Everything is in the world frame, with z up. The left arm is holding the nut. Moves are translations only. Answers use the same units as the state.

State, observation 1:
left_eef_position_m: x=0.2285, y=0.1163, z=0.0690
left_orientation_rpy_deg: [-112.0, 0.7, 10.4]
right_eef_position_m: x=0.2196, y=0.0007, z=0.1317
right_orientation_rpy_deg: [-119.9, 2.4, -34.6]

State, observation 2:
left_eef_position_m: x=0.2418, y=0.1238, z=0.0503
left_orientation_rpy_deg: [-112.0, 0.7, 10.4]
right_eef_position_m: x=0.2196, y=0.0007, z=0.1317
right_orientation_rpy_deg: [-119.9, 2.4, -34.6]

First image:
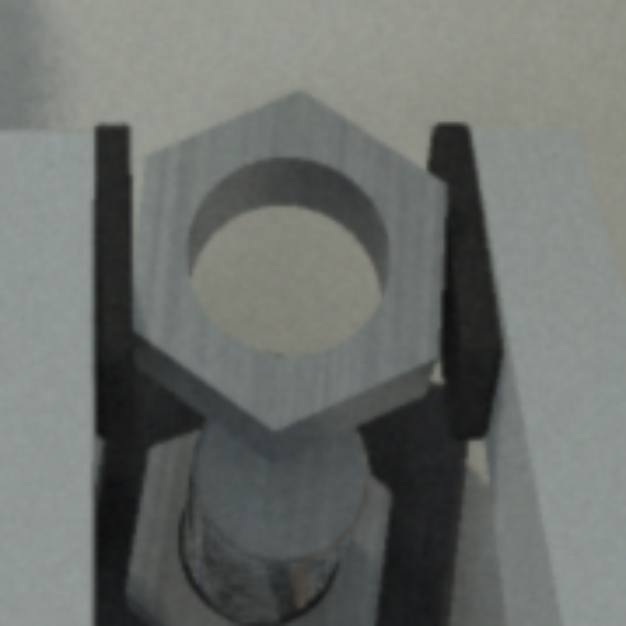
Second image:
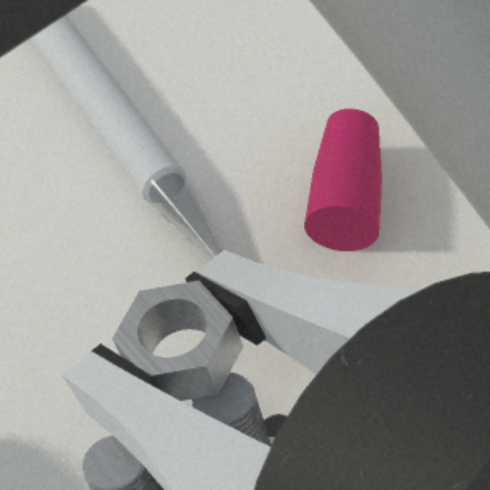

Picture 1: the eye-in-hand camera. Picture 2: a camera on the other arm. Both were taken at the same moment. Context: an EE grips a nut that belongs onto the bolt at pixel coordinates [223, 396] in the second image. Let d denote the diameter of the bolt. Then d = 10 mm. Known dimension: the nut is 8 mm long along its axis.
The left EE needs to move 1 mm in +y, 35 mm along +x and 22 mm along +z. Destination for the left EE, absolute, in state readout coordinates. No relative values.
x=0.2768, y=0.1248, z=0.0723
